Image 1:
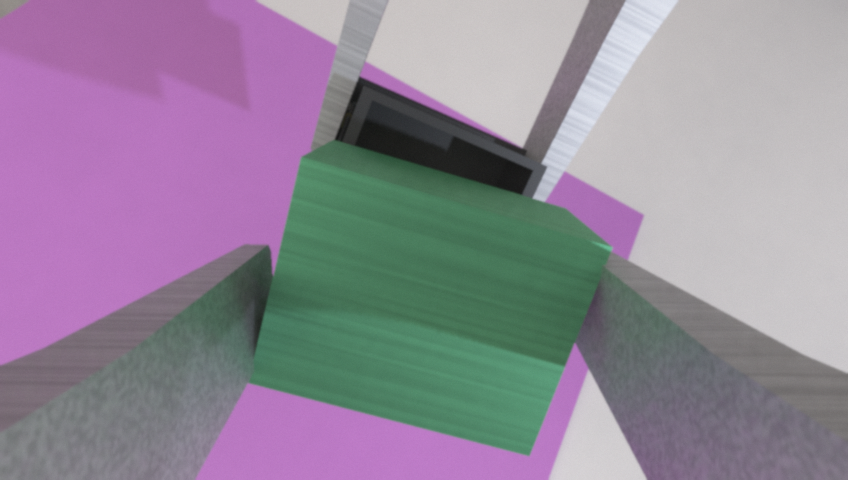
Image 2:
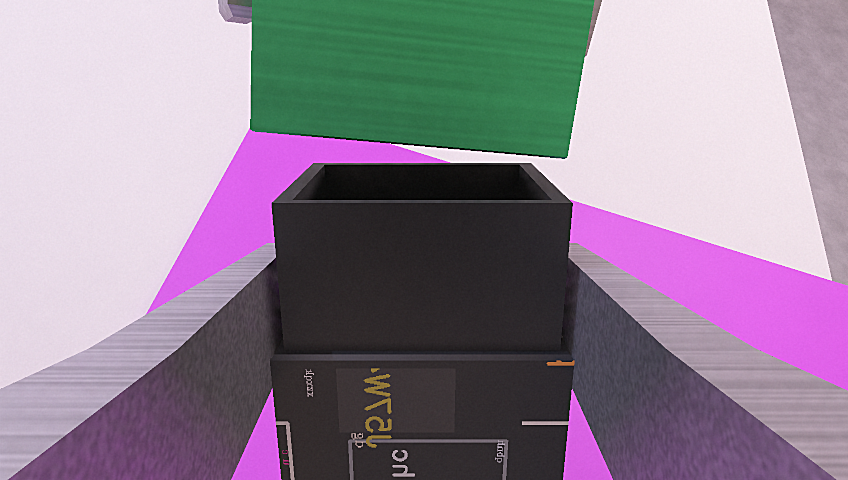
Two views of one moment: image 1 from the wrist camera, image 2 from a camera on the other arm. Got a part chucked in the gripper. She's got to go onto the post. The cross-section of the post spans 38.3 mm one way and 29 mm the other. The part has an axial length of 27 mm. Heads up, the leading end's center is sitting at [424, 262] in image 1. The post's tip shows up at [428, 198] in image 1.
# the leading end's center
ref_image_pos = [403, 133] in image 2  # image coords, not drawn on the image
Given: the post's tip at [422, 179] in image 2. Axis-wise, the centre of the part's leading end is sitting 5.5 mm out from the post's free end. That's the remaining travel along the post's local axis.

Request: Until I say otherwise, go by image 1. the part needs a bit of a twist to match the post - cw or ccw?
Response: cw
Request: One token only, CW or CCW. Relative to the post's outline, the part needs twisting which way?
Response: CW
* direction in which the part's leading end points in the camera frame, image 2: [-0.10, 0.96, 0.28]
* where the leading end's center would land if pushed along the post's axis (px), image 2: [404, 166]
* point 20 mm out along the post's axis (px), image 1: [442, 221]
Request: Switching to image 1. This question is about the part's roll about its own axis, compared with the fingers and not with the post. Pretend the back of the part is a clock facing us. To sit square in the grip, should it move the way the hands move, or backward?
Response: It should move backward, 16°.
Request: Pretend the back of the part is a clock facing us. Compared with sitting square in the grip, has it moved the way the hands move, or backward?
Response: It has moved the way the hands move, 16°.
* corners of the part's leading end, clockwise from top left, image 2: [250, 131], [280, 114], [504, 134], [567, 159]
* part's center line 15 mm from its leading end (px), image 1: [424, 288]
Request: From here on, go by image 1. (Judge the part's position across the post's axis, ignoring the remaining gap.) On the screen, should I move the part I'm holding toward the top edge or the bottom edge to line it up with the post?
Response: top
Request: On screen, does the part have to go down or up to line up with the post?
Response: Up
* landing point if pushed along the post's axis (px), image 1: [421, 253]
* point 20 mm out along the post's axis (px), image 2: [422, 38]
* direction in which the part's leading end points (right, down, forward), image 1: [0.01, -0.27, 0.96]
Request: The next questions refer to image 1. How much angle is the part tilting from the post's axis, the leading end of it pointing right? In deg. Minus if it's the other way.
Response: +6
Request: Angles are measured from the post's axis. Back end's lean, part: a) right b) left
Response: b
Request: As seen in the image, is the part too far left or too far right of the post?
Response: Too far left
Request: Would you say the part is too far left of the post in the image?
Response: Yes
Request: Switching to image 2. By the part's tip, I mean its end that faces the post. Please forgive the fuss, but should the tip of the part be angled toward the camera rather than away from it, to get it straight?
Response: No
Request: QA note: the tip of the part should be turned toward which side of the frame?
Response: Right
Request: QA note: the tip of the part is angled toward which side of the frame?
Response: Left
